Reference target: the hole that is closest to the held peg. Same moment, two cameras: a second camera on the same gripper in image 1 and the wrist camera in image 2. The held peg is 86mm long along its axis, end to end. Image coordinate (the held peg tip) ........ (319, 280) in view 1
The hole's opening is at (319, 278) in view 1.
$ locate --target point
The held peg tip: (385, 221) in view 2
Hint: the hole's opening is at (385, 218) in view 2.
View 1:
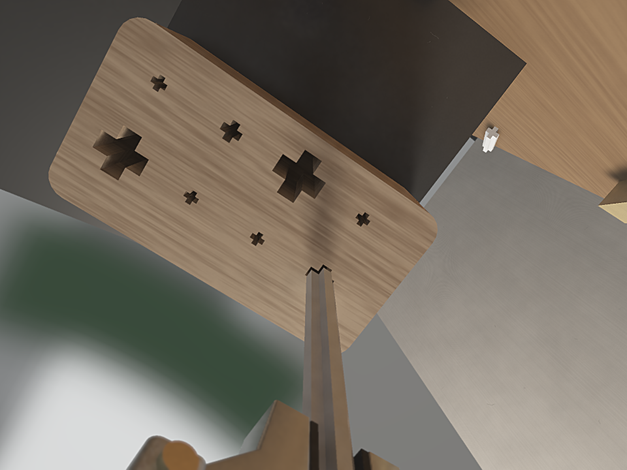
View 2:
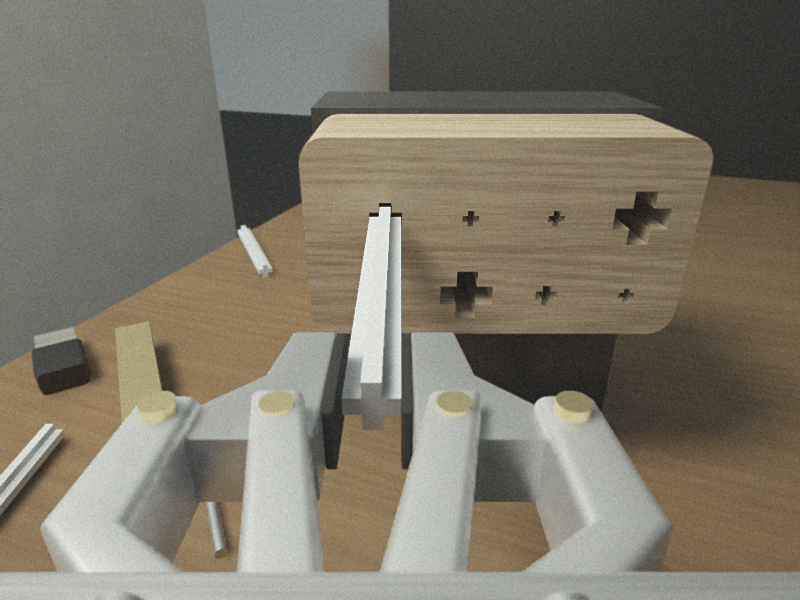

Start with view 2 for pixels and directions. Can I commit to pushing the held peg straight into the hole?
Yes. It's lined up and straight, so slide it straight in.
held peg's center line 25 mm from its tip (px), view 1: (321, 315)
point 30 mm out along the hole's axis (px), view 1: (321, 320)
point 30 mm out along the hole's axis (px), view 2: (382, 257)
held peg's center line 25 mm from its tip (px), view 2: (382, 254)
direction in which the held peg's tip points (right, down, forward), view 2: [0.00, -0.45, 0.89]
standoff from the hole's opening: 2.3 mm
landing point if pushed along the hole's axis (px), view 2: (385, 219)
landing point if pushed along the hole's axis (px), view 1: (319, 277)
